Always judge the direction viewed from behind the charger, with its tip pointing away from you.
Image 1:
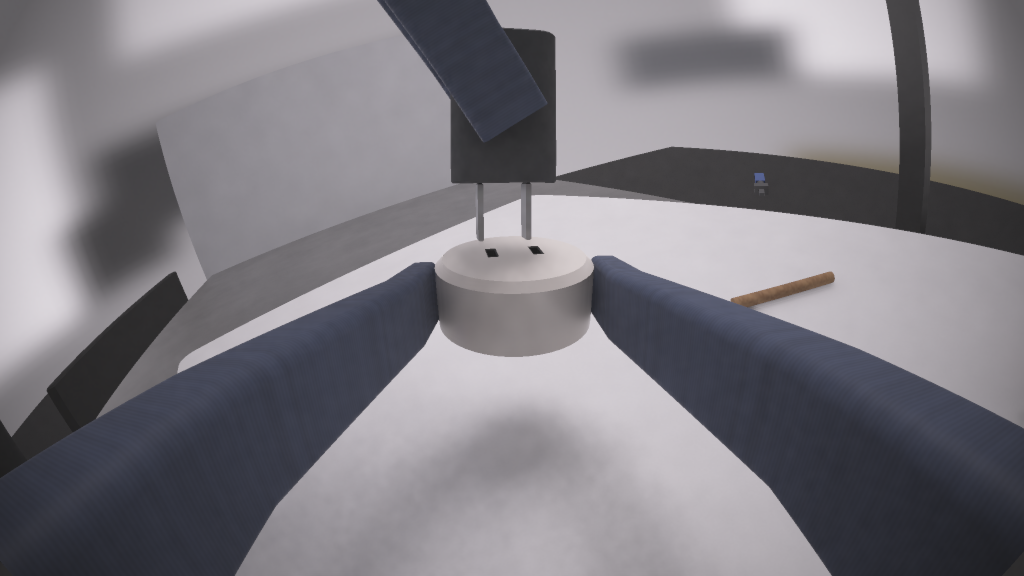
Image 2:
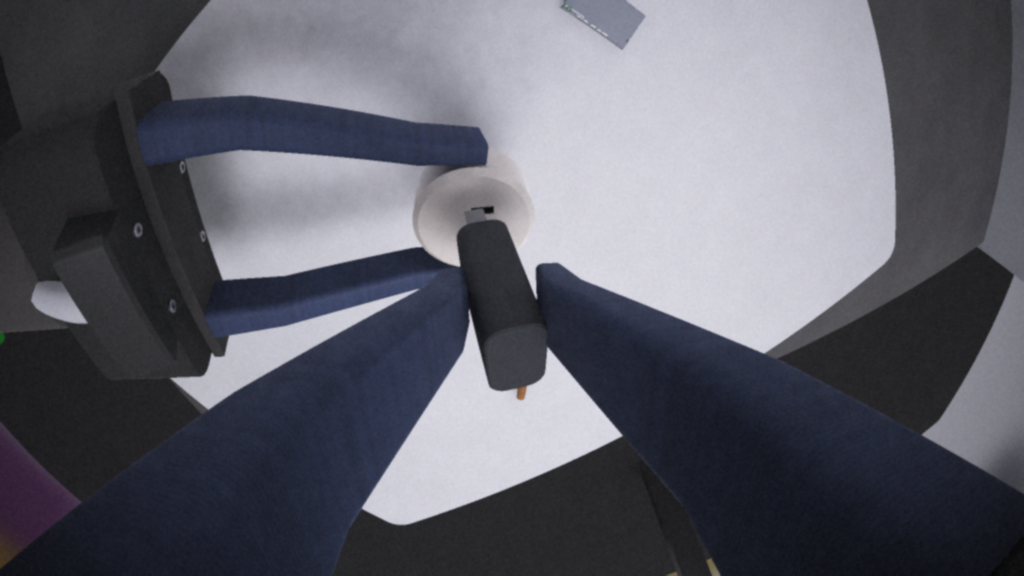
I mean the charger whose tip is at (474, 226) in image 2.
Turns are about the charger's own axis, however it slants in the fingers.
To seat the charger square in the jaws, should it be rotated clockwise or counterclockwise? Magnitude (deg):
0°
